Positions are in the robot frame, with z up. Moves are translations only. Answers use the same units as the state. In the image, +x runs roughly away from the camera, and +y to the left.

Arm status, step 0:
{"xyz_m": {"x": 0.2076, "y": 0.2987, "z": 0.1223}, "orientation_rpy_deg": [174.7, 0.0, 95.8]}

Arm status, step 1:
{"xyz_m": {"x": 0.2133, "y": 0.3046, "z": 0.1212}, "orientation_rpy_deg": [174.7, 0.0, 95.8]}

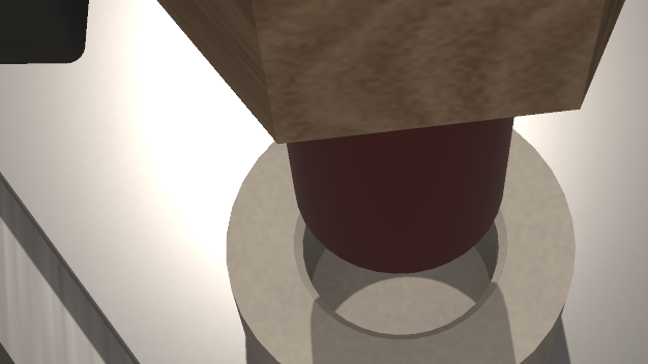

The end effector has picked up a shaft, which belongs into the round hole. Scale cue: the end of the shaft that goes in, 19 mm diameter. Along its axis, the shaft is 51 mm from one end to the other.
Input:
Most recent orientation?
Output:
[174.7, 0.0, 95.8]
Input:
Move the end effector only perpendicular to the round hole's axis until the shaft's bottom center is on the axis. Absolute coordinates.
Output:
{"x": 0.2134, "y": 0.3045, "z": 0.1212}
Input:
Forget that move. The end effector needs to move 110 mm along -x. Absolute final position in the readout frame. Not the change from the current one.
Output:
{"x": 0.1033, "y": 0.3046, "z": 0.1212}
